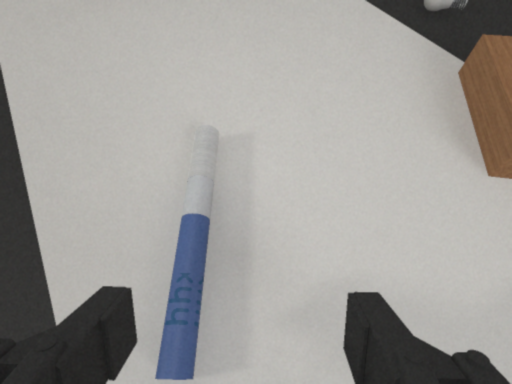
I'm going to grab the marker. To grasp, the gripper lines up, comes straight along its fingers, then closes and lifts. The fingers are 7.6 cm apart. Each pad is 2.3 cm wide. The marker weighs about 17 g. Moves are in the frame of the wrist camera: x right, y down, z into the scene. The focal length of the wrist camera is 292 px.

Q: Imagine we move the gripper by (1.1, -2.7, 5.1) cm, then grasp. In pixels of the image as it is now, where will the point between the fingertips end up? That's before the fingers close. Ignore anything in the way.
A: (264, 226)

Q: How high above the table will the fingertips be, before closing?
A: 1.2 cm

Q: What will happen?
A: A finger hits the marker on the way in.

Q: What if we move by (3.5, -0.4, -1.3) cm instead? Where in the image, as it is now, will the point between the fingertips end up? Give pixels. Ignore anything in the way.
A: (345, 323)

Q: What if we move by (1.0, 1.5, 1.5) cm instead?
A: (264, 338)
